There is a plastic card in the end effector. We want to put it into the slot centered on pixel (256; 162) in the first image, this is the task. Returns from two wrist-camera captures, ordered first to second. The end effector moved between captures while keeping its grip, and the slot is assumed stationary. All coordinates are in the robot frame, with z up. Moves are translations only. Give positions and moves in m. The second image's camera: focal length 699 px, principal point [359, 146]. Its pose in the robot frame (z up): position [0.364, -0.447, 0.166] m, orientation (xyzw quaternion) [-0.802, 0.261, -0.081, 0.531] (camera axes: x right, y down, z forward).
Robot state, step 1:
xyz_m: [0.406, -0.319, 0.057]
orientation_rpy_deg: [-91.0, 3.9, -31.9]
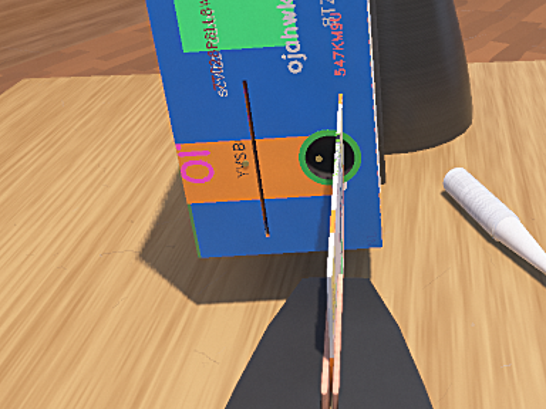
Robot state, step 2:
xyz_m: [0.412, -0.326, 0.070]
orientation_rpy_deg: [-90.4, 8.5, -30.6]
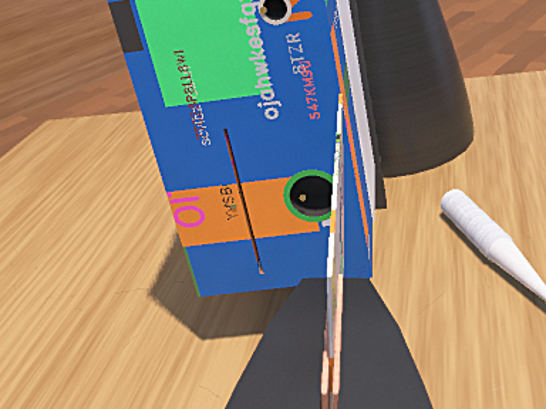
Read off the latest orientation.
[-90.4, 8.5, -30.6]
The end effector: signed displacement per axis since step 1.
[0.006, -0.007, 0.013]
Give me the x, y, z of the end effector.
[0.412, -0.326, 0.070]
